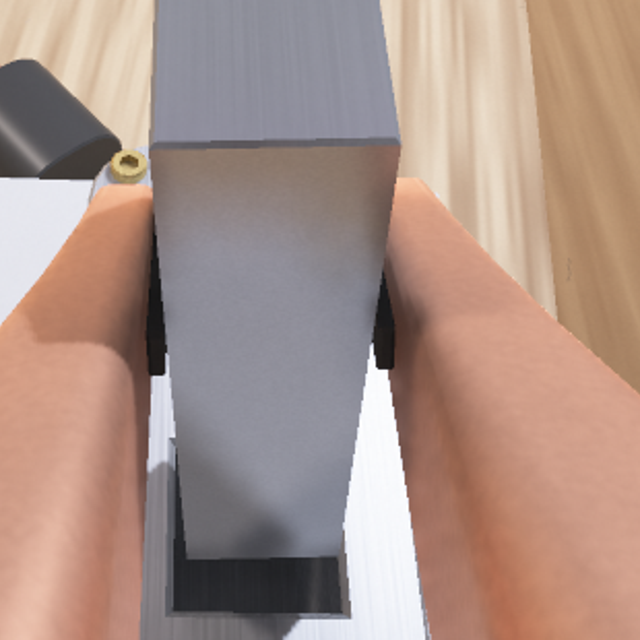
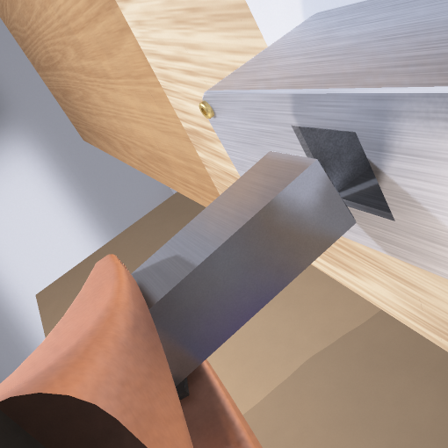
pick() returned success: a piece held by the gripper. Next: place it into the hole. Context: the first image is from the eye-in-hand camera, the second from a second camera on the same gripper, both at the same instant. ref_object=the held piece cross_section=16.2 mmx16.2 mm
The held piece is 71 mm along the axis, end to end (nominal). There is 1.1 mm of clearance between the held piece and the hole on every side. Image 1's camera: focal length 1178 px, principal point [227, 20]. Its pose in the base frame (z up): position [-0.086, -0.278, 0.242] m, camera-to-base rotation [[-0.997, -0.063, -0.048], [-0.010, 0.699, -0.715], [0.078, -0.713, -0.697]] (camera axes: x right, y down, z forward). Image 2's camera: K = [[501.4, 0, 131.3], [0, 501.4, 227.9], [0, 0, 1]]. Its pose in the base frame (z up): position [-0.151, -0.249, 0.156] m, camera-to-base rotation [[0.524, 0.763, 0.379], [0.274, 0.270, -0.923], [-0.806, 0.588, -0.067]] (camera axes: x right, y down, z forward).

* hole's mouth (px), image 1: [255, 523]
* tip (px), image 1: [260, 484]
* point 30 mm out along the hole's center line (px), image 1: [285, 394]
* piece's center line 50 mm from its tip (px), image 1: [265, 227]
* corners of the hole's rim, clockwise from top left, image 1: [175, 444], [330, 447], [343, 610], [173, 609]
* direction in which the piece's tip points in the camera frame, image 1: [0.01, 0.70, 0.72]
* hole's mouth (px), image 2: [340, 170]
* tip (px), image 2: [312, 184]
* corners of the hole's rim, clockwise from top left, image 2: [294, 128], [353, 135], [390, 216], [329, 198]
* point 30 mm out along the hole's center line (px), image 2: [221, 259]
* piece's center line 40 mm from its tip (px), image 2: [165, 315]
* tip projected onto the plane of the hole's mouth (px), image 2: [333, 168]
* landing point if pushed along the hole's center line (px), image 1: [255, 504]
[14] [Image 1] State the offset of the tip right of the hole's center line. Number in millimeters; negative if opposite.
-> -0.5
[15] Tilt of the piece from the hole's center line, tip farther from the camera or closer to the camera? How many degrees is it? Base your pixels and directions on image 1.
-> farther, 2 degrees
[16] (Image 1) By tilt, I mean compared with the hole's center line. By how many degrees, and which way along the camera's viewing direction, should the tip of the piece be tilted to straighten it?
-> 2° toward the camera
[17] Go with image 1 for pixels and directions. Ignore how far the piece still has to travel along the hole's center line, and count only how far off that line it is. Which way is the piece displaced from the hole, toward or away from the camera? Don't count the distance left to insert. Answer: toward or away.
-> away
